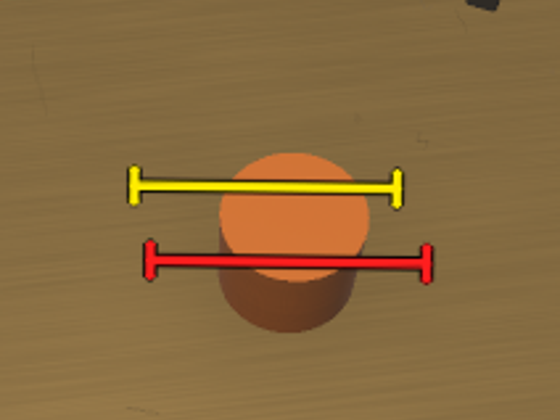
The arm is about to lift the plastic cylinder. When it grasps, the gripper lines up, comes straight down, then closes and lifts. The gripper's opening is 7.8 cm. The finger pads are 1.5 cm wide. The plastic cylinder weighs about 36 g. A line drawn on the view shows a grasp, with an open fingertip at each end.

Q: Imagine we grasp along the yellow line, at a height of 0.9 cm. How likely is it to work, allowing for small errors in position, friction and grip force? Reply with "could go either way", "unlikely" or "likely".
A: unlikely
